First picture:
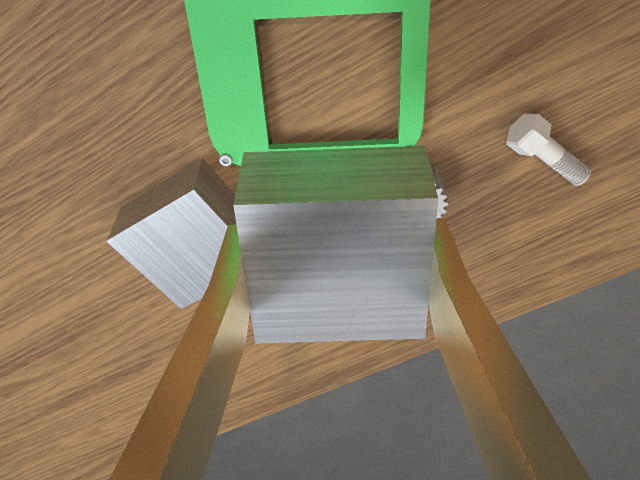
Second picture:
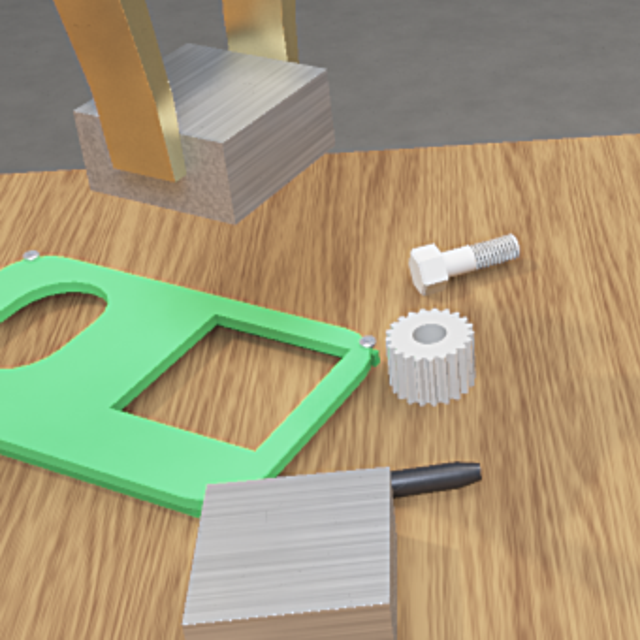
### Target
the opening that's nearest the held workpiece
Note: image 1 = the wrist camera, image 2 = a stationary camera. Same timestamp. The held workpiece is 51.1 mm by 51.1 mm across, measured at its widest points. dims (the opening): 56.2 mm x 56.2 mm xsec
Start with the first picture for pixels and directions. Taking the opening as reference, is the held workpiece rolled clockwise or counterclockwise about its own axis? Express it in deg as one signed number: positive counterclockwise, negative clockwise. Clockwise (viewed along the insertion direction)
-0.6

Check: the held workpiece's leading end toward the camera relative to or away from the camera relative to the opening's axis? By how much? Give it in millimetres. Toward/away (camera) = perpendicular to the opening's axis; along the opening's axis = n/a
7 mm away

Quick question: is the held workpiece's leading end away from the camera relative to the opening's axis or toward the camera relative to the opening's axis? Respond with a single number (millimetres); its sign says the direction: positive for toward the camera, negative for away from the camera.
-7

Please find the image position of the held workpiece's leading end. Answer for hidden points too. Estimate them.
[336, 221]

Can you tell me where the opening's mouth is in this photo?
[330, 85]

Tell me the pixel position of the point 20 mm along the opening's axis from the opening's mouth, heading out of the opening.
[331, 108]

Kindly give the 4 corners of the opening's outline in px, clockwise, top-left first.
[253, 19], [402, 11], [398, 143], [268, 149]

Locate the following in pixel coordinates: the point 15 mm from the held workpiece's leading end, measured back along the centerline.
[337, 252]

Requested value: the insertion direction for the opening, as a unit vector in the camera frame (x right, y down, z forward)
[0.00, -0.62, 0.78]

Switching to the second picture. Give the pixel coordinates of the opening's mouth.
[233, 377]

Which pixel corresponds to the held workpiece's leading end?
[216, 167]

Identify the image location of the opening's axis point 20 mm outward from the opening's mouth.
[225, 328]

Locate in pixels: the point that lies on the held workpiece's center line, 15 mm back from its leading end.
[209, 122]

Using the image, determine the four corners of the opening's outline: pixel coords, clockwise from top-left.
[108, 408], [215, 313], [351, 349], [255, 451]

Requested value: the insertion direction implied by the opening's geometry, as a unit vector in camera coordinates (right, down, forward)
[0.01, 0.87, 0.49]

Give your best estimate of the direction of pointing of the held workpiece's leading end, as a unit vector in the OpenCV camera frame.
[0.01, 0.87, 0.49]

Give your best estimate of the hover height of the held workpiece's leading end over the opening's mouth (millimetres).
82

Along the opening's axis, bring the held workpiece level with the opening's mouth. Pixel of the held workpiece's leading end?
[252, 382]

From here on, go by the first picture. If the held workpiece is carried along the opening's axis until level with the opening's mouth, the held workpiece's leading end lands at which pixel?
[332, 102]
